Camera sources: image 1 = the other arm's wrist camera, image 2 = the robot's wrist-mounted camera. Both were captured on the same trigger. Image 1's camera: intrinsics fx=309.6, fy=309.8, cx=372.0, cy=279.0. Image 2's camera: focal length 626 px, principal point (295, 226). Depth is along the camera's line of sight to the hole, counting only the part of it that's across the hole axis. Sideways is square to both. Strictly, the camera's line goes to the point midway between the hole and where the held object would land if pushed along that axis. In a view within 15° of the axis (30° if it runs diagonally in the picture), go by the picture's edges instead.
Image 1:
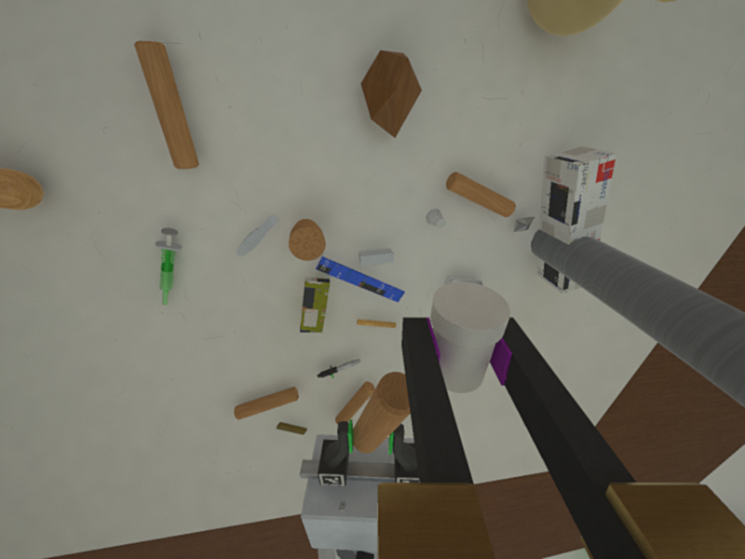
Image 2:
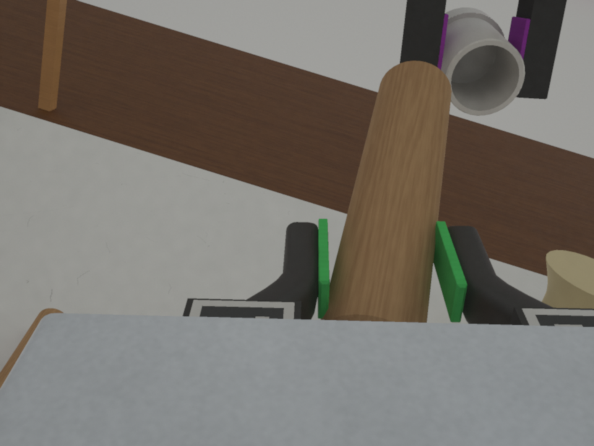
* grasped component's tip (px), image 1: (399, 391)
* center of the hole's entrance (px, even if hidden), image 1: (455, 369)
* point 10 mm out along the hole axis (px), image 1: (451, 384)
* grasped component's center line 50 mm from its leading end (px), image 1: (376, 422)
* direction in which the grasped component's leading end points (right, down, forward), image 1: [0.19, -0.62, -0.76]
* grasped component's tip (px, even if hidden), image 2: (415, 89)
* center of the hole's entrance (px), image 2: (485, 78)
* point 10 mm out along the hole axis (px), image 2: (493, 89)
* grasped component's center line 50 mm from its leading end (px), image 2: (392, 216)
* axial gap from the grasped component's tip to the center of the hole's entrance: 14 mm
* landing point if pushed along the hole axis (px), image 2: (408, 73)
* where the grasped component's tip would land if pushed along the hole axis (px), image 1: (400, 370)

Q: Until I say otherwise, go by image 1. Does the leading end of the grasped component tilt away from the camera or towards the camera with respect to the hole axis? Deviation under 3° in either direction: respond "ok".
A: towards

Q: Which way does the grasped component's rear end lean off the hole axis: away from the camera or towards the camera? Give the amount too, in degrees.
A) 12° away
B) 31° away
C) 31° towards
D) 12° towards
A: A

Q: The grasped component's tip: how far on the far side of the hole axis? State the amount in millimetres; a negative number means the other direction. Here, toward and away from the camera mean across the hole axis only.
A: -6

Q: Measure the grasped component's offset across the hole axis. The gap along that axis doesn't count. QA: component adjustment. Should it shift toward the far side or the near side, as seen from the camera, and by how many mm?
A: Far side, 6 mm

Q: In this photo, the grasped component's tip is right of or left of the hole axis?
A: left

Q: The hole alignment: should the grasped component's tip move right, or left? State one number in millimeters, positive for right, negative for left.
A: 21

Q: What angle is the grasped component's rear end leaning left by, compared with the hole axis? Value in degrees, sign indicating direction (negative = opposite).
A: 15
